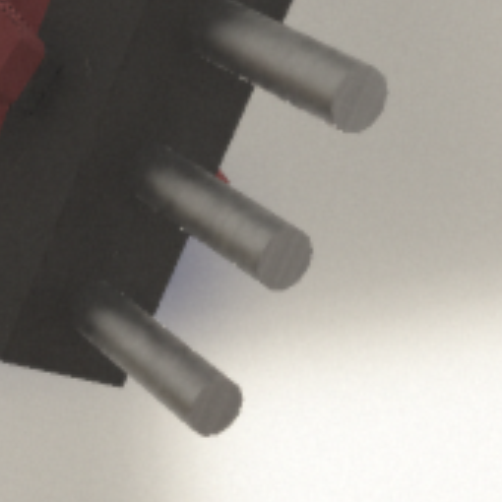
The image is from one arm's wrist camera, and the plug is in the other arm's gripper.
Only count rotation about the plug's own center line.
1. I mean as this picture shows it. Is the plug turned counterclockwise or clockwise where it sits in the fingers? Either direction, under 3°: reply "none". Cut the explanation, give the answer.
Counterclockwise
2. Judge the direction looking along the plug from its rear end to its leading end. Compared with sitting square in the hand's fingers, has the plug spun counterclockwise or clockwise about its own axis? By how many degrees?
Clockwise, 14°
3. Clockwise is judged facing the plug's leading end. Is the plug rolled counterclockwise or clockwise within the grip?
Counterclockwise
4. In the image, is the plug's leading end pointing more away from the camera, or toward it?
Toward
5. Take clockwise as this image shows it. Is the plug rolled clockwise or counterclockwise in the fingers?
Counterclockwise
